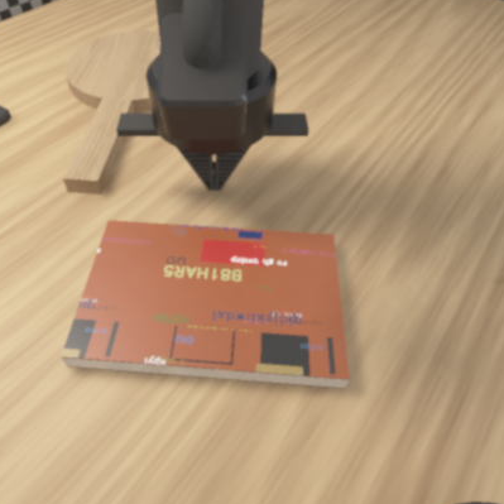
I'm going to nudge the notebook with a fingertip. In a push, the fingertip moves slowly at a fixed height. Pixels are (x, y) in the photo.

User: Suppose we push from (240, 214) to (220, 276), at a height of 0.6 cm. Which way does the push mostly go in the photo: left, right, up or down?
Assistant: down

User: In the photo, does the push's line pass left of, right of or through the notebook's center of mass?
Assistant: Through it

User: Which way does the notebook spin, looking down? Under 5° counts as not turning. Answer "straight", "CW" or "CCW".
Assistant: straight
